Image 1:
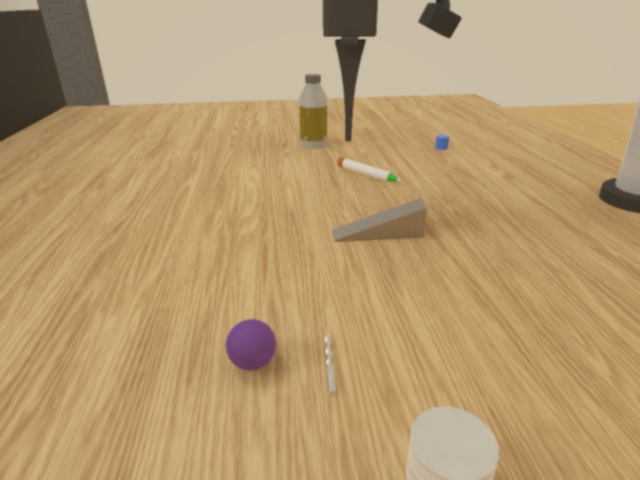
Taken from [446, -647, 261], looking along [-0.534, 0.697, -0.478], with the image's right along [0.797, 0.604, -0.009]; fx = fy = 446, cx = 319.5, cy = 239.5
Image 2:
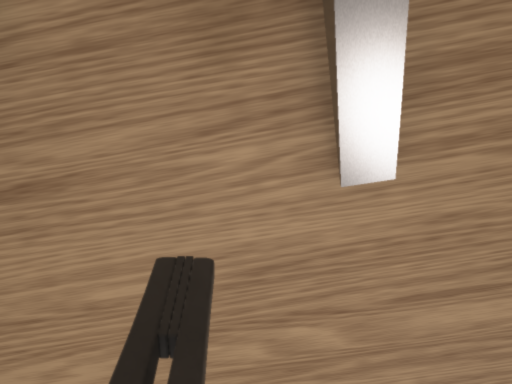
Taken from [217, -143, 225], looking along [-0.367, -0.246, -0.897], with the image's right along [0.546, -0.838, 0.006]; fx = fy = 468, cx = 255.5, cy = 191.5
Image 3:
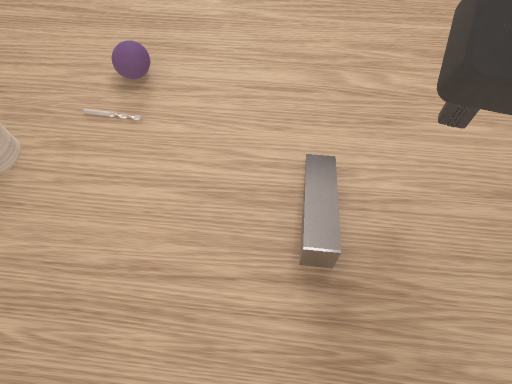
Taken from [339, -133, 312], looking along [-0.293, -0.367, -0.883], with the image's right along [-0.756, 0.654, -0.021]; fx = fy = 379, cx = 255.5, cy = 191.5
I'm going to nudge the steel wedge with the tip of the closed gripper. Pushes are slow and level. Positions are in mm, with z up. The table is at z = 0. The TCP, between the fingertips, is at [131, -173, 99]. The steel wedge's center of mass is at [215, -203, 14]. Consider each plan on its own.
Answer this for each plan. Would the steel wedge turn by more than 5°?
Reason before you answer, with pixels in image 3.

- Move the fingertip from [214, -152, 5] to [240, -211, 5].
Center of mass: [319, 217]
Path: [361, 262] to [290, 231]
Looking along the push, its line passes 19 mm left of the center of mass.
Pushing on the left turns it clockwise.
Answer: Yes.

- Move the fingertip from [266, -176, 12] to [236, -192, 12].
Center of mass: [319, 217]
Path: [297, 279] to [310, 241]
Looking along the push, its line passes 1 mm left of the center of mass.
That leaves almost no lever to turn it.
Answer: No.
